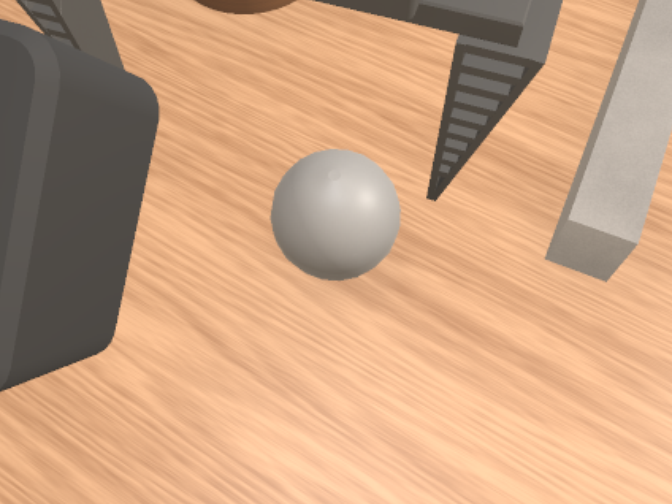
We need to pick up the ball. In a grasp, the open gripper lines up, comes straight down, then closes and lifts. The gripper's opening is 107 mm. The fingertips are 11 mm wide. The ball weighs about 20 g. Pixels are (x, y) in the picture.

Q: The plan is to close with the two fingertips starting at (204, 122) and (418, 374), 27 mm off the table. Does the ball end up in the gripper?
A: No
